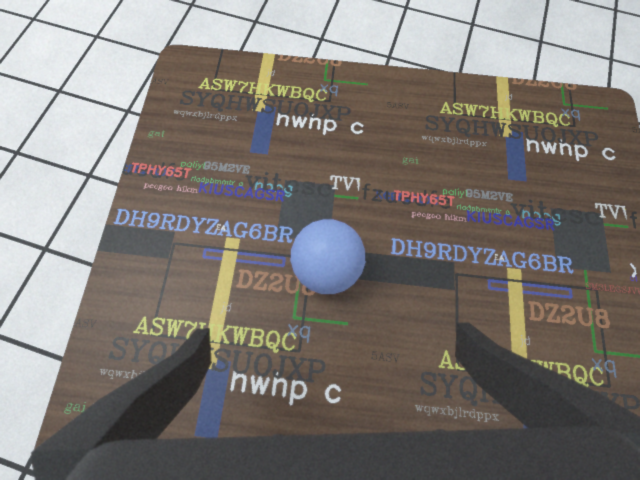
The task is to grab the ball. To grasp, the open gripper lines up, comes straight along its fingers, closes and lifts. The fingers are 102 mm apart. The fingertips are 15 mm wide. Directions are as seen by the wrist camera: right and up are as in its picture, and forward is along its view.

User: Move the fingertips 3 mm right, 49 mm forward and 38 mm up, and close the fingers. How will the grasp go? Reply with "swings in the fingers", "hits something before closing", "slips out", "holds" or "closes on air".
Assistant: holds
